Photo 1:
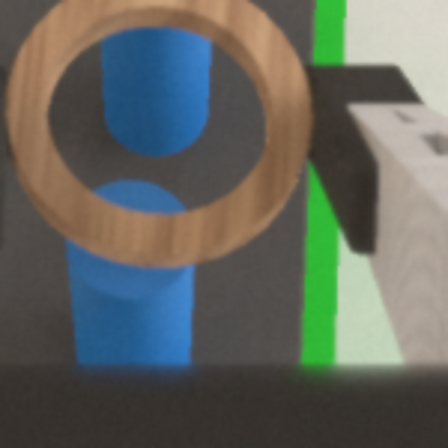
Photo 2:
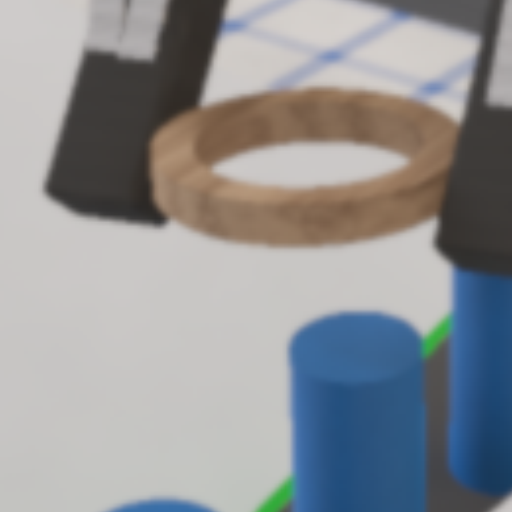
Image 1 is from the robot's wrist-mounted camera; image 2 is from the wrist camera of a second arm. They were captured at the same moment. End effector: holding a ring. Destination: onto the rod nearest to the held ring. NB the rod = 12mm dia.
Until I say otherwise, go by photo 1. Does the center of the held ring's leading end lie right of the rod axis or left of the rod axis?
Right
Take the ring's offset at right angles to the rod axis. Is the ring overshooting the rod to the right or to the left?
right
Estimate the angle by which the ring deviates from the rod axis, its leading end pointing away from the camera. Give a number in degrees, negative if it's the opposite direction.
4.7
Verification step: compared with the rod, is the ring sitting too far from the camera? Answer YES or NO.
YES
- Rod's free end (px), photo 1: (130,238)
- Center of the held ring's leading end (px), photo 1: (156,125)
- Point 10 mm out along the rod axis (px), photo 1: (129,192)
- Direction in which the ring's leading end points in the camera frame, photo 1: [0.00, 0.45, 0.89]
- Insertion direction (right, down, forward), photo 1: [0.05, 0.53, 0.85]
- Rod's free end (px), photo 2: (356,345)
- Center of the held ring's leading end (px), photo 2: (312,185)
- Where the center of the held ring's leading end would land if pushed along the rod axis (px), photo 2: (317,356)
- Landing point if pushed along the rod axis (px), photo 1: (156,210)
